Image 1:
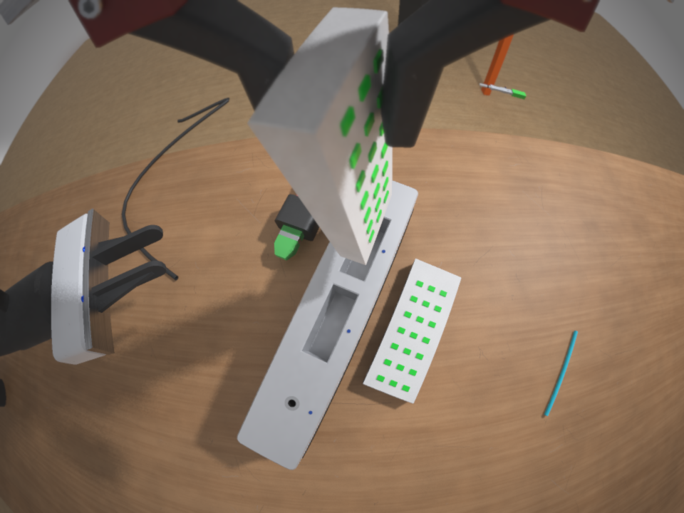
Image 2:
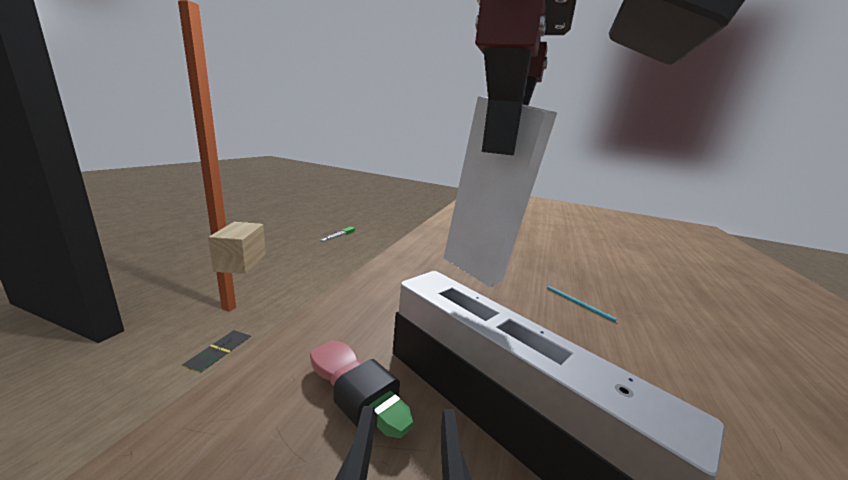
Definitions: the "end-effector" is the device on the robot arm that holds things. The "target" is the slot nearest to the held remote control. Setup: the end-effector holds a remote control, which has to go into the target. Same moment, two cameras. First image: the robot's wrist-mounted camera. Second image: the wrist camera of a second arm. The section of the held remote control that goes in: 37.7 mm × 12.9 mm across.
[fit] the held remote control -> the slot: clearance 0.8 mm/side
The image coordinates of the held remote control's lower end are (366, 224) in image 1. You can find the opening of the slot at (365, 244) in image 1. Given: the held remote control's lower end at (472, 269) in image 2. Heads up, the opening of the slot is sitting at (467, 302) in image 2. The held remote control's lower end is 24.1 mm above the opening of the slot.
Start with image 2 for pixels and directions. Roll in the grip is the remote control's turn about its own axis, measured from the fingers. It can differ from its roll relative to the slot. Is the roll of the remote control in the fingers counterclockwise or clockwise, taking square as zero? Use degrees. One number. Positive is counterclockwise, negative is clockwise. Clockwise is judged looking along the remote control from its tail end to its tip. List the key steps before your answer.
Across its tip, its midline runs from (449, 255) to (496, 284)
Square in the fingers, that would run from (444, 260) to (501, 279)
So it's rolled about 22° clockwise
So: -22
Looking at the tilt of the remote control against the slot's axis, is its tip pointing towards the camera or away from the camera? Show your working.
If it were straight, the remote control would be seen about 66° from end-on
It's seen about 59° from end-on
Its tail end leans 66 - 59 = 7° towards the camera, so its tip points away from the camera
So: Away
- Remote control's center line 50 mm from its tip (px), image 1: (355, 172)
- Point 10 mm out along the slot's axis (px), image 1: (366, 237)
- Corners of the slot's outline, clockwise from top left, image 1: (367, 211), (390, 219), (364, 280), (339, 270)
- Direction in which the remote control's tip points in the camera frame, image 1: [0.15, 0.23, 0.96]
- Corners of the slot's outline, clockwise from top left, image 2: (438, 293), (452, 287), (498, 312), (485, 320)
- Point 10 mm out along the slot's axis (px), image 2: (469, 289)
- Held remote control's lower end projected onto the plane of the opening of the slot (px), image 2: (466, 302)
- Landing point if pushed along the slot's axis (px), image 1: (365, 243)
